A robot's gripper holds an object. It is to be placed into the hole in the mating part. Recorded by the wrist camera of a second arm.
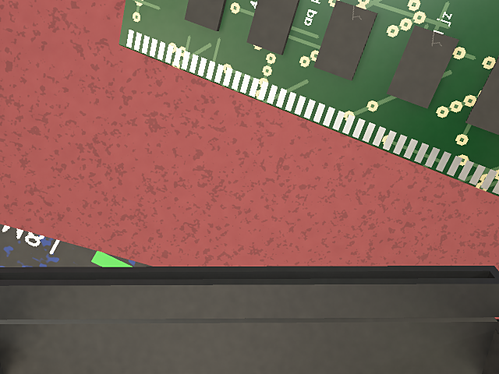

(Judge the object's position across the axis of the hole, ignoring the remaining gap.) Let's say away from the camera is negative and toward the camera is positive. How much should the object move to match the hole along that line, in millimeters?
+26 mm

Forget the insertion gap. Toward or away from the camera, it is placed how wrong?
Too far away from the camera

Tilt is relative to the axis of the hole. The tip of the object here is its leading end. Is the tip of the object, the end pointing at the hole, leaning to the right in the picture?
No

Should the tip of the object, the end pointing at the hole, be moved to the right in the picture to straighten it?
Yes

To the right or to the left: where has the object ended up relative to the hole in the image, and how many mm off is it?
To the right, 8 mm

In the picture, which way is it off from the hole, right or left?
right

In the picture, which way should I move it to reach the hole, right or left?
left
